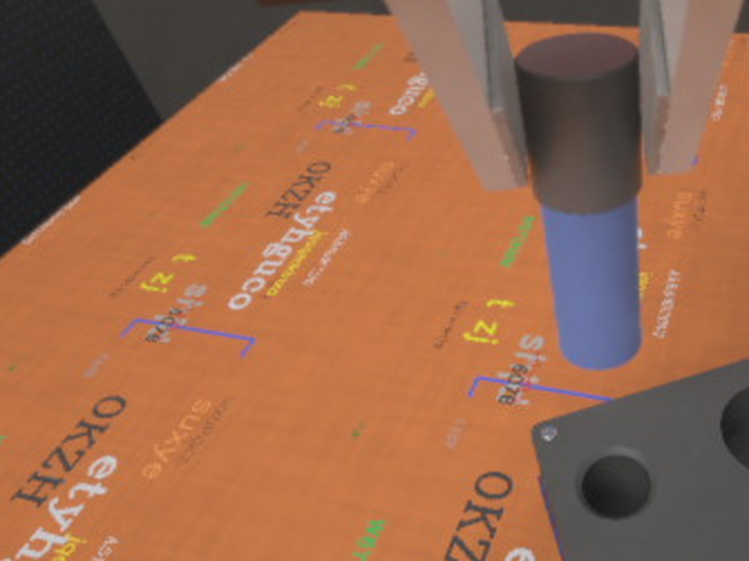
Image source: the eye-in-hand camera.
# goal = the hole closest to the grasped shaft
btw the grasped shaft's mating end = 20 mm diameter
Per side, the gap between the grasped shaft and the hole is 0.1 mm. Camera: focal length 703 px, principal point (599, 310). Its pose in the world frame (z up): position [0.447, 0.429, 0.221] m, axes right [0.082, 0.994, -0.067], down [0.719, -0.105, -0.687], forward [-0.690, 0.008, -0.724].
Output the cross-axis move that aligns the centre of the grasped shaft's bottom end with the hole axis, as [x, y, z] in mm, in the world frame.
[8.7, 0.5, 0.0]
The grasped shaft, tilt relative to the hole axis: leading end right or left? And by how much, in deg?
left, 1°
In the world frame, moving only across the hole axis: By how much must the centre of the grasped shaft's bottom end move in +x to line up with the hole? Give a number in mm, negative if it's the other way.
8.7
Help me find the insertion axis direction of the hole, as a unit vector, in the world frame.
[0.00, 0.00, -1.00]
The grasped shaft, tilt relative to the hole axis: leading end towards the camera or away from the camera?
towards
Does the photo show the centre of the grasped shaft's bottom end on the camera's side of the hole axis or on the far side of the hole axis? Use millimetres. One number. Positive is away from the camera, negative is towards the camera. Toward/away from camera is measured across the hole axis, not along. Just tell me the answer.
8.7
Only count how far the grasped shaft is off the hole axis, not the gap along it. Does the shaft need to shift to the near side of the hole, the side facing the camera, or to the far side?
near
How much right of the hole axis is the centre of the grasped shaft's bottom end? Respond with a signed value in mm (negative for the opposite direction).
-0.6
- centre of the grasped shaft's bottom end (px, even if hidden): (600, 344)
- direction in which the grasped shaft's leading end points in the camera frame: [0.06, 0.76, 0.64]
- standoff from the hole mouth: 50.2 mm
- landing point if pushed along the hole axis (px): (611, 455)
